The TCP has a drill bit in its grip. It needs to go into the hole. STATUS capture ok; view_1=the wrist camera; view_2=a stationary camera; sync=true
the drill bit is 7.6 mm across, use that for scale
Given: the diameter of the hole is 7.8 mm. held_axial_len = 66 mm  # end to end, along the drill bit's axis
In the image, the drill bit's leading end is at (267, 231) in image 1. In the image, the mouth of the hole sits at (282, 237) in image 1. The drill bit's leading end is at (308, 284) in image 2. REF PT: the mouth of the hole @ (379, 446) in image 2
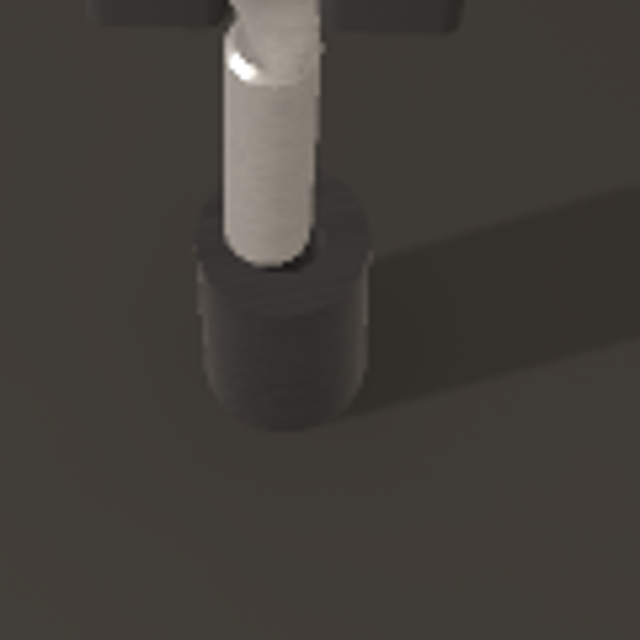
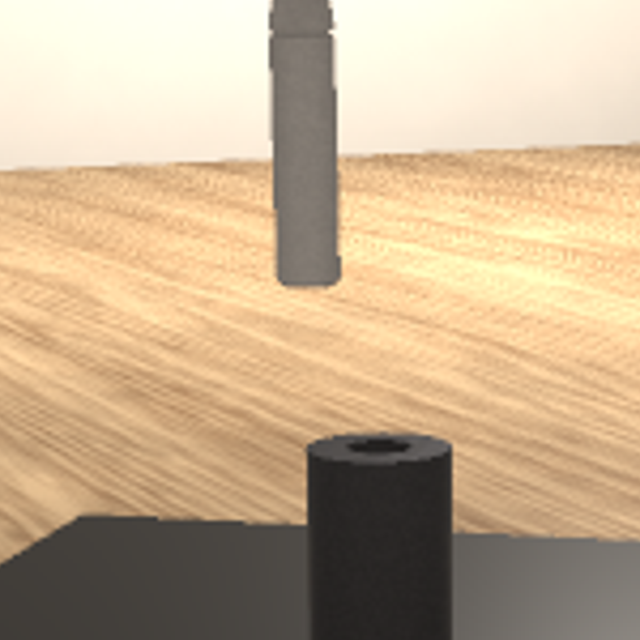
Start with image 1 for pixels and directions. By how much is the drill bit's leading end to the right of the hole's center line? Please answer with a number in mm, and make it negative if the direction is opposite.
-1
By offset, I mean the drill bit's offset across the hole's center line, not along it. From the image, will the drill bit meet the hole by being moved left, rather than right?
No
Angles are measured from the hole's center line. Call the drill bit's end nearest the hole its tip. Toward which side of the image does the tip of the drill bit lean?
Left
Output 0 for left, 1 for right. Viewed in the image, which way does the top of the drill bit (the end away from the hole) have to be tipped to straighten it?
0
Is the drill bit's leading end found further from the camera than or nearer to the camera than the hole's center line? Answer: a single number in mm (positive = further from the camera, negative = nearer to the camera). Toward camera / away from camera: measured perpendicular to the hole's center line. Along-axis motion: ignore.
-10
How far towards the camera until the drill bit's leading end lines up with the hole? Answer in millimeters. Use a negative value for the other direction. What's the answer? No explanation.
-10
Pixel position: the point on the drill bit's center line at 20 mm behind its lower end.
(271, 108)
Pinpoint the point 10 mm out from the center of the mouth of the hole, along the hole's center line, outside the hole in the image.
(281, 185)
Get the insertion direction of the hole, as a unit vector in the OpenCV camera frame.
[0.02, 0.58, 0.82]
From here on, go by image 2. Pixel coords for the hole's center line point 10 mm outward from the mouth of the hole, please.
(378, 363)
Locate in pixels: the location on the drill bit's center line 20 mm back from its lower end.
(304, 115)
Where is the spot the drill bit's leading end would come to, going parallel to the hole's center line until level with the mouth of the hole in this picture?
(310, 437)
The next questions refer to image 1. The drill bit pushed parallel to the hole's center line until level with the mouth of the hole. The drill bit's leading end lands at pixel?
(270, 328)
